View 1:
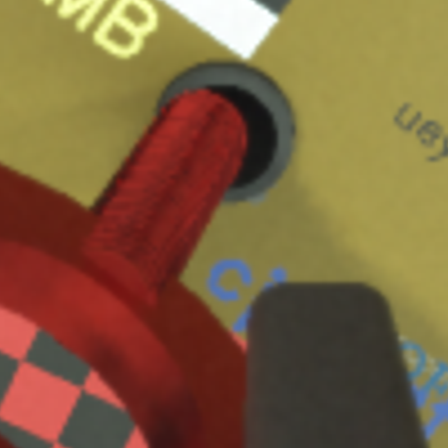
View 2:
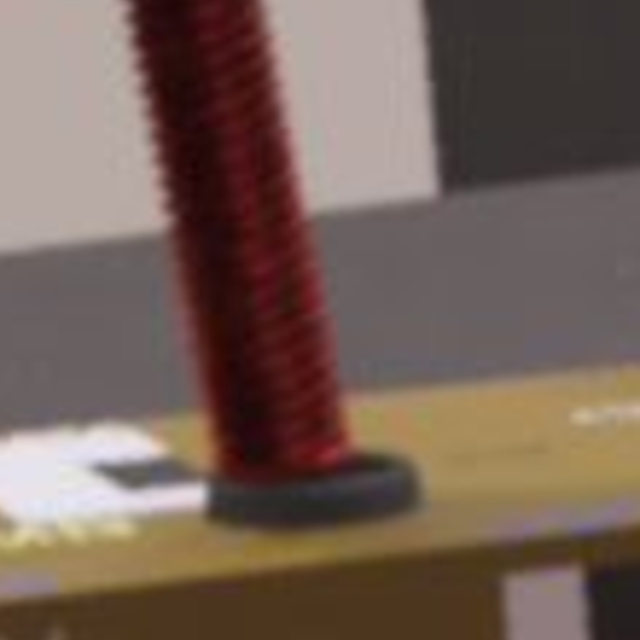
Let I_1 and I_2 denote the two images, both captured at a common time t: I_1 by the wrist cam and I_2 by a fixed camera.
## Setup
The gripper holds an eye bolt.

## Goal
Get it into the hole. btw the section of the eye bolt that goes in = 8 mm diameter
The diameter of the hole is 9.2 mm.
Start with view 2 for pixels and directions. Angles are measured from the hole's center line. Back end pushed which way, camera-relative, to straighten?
Away from the camera.
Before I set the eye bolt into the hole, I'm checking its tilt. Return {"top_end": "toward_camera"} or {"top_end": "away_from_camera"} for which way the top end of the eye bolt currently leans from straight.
{"top_end": "toward_camera"}
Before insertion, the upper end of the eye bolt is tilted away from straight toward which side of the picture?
Left
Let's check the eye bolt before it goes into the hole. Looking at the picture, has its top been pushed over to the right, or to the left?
Left
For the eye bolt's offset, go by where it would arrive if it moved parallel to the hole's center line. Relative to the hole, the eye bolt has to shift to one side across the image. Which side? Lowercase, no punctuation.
right
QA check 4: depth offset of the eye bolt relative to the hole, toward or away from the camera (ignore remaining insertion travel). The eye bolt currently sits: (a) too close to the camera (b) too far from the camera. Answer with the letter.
a
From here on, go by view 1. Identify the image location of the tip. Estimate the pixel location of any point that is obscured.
[201, 135]
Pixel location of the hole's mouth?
[222, 137]
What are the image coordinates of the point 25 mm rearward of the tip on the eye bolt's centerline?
[128, 252]
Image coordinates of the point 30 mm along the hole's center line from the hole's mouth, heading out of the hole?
[200, 289]
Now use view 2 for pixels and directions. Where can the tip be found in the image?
[282, 457]
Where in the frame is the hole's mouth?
[309, 467]
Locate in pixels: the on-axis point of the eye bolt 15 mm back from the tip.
[230, 190]
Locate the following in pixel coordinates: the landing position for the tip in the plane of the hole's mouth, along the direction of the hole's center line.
[284, 472]
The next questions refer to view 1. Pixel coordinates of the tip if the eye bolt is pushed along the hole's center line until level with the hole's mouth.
[201, 131]
